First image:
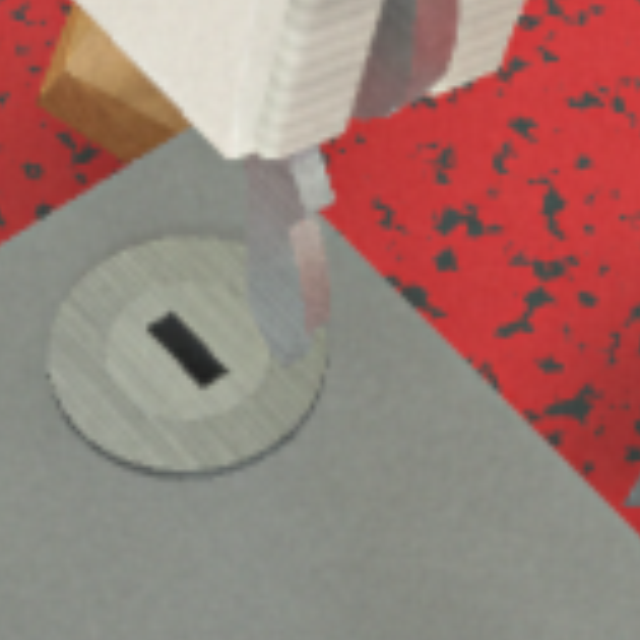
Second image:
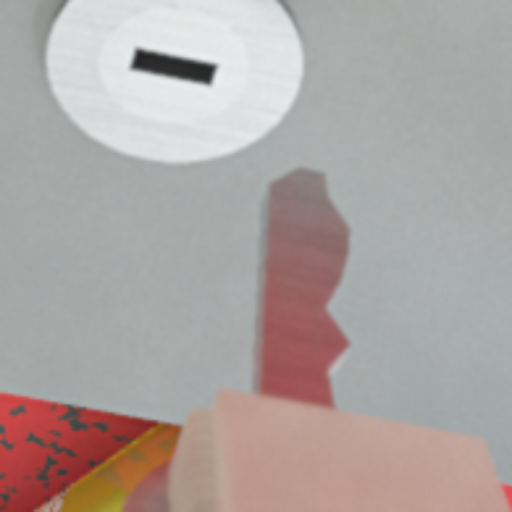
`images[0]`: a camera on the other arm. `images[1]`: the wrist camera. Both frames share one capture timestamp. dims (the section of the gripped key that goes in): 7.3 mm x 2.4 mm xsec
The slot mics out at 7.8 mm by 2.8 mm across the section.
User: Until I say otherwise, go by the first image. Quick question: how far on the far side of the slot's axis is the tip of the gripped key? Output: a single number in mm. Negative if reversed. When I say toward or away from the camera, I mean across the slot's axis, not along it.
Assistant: -9
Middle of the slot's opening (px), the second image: (173, 66)
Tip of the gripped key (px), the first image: (289, 350)
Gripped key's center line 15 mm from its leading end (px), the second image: (305, 304)

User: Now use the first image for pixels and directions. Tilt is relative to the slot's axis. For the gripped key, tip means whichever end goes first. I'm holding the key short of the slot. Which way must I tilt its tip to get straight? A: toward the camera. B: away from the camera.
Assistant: B
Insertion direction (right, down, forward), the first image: [-0.03, 0.51, 0.86]
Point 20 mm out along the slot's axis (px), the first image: (175, 200)
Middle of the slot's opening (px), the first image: (187, 350)
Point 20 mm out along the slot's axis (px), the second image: (163, 224)
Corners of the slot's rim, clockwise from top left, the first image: (145, 328), (172, 310), (230, 372), (202, 390)
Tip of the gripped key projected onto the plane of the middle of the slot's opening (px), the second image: (306, 82)
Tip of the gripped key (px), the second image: (307, 180)
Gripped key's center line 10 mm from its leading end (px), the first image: (290, 266)
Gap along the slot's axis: 13 mm
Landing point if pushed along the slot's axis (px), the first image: (290, 439)

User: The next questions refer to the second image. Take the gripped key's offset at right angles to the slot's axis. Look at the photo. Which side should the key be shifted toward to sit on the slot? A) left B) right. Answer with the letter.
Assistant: A

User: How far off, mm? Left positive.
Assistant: -12 mm
